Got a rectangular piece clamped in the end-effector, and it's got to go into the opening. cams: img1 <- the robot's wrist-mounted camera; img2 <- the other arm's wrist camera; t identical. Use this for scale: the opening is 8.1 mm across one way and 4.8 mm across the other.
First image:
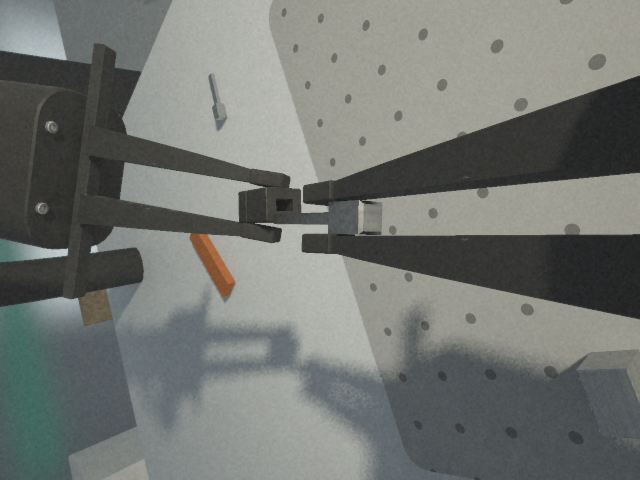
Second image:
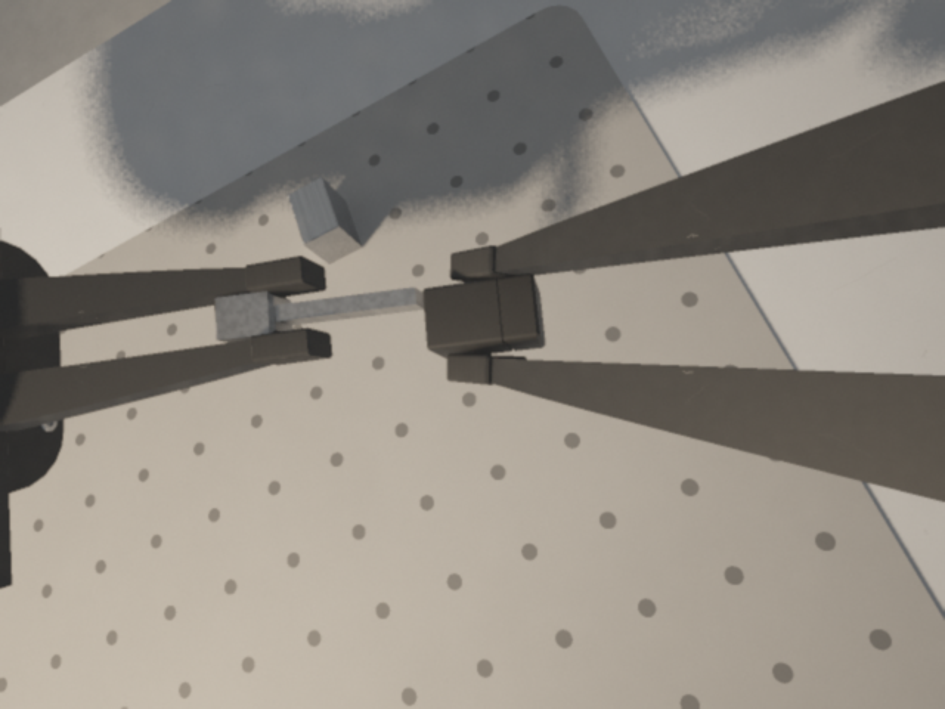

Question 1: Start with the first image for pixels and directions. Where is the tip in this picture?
(281, 219)
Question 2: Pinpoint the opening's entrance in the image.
(284, 204)
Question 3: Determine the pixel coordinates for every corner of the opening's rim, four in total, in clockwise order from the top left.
(276, 198), (292, 199), (293, 211), (276, 210)
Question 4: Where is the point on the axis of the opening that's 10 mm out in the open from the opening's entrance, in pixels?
(299, 203)
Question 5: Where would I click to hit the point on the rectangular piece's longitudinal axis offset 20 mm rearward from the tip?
(312, 218)
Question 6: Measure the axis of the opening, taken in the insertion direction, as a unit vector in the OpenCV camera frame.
[-0.63, -0.02, 0.78]
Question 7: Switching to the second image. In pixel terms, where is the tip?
(420, 298)
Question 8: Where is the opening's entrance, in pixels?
(434, 325)
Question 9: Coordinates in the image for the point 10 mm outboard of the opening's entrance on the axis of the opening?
(392, 331)
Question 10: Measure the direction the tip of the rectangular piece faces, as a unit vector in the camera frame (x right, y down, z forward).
[0.98, -0.10, -0.19]
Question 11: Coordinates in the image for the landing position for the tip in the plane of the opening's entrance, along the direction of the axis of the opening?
(428, 297)
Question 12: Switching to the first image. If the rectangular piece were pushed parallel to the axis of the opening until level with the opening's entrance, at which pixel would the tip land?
(278, 219)
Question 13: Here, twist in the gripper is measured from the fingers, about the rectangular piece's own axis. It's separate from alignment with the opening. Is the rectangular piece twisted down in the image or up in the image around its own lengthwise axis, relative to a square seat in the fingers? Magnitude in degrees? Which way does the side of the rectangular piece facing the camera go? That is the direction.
1.0° down
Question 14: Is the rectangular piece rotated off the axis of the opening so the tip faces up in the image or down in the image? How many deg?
0.9° up
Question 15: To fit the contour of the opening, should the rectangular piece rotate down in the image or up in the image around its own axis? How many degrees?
2.4° down
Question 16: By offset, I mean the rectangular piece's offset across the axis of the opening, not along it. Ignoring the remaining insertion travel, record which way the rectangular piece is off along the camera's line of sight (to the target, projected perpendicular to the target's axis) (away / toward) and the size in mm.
Toward, 4 mm
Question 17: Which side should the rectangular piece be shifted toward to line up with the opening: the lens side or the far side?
the far side
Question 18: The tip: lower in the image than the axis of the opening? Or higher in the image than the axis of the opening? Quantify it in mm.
6 mm lower
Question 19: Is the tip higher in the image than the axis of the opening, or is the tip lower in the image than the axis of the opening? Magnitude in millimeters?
6 mm lower
